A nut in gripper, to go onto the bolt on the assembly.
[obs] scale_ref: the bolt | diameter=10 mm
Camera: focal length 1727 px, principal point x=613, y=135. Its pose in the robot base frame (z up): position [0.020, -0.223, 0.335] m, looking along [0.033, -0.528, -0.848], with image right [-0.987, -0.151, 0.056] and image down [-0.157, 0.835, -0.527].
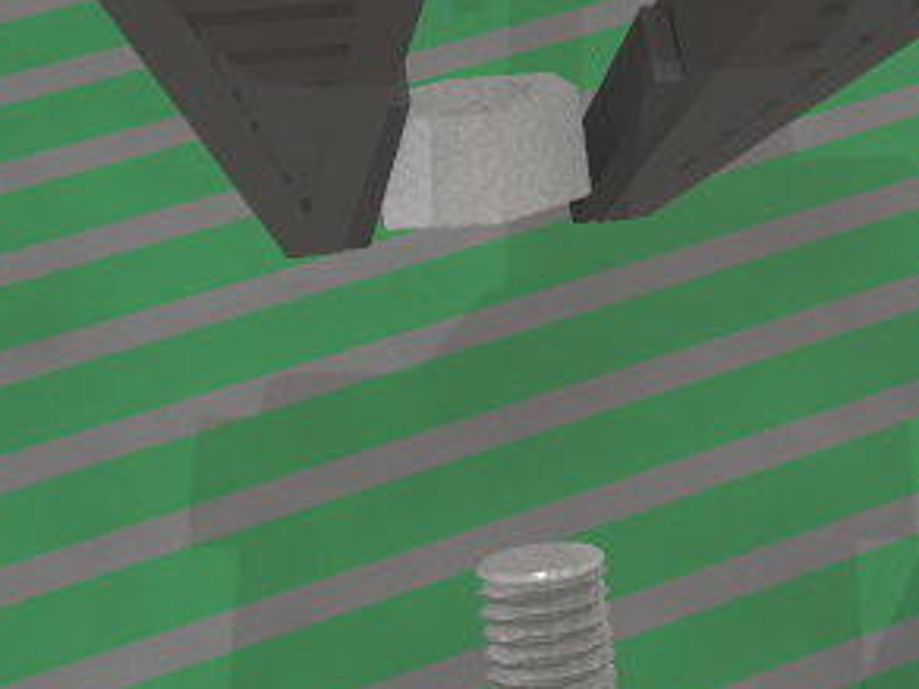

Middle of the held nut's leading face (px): x=479, y=201
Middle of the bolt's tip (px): x=540, y=557
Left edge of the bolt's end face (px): x=476, y=565
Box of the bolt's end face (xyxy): [476, 541, 602, 574]
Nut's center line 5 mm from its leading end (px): x=470, y=139
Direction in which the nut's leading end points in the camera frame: [0.12, 0.97, 0.20]
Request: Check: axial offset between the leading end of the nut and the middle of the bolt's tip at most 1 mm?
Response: No
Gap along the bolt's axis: 27.1 mm
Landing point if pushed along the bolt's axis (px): x=514, y=543
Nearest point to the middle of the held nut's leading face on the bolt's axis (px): x=503, y=200
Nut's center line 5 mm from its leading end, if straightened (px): x=472, y=138
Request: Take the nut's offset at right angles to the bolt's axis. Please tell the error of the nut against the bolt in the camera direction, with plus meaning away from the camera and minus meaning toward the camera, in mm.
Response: +5.5 mm
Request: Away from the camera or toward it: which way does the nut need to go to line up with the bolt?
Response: toward
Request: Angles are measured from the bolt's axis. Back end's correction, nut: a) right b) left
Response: a
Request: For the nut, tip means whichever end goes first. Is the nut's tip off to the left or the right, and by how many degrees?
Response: The right, 2°
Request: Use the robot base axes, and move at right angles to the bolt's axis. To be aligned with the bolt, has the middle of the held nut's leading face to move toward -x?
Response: Yes
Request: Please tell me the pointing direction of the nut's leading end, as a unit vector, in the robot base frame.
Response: [-0.26, 0.69, -0.67]
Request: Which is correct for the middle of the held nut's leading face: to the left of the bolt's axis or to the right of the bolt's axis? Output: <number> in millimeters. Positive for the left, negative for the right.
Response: 1.9
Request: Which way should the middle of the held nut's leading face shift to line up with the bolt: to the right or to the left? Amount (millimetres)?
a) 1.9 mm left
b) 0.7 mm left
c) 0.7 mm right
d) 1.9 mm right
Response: d
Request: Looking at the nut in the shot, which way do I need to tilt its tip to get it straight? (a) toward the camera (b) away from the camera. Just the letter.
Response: a
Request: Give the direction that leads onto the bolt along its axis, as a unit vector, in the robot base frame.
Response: [-0.26, 0.82, -0.52]
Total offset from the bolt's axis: 5.8 mm
